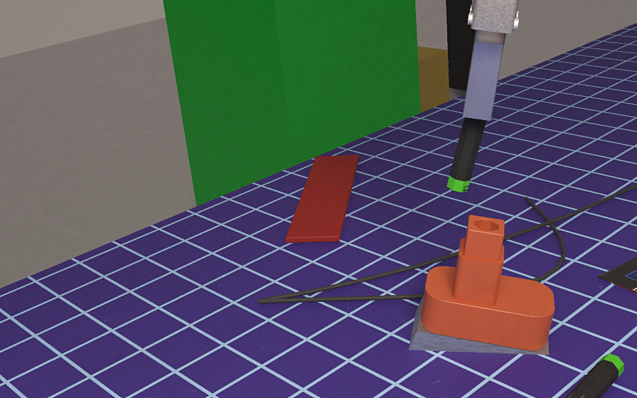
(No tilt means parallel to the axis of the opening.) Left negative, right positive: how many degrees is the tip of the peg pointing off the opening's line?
-5°
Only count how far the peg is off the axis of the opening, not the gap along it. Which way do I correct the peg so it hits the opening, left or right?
right
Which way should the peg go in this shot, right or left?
It should go right.
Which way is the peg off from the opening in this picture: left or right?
left
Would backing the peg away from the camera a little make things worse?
Yes
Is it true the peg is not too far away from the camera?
No
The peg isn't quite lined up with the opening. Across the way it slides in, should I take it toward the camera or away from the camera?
toward
